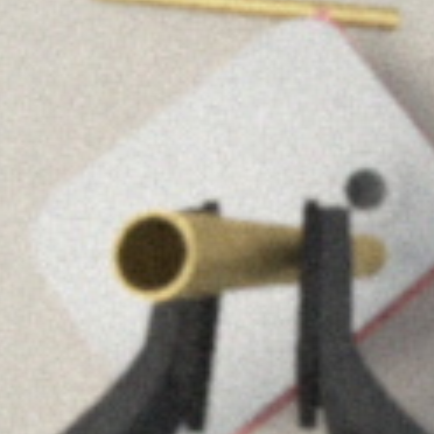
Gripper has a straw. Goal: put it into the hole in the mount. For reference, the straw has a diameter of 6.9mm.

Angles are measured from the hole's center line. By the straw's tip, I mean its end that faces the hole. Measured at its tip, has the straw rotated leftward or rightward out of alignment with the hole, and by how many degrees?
Rightward, 12°
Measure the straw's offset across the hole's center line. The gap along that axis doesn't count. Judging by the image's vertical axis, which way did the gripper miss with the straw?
Down
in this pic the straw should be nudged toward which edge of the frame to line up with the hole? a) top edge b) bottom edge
a
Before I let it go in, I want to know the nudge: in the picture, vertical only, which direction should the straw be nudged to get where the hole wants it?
Up
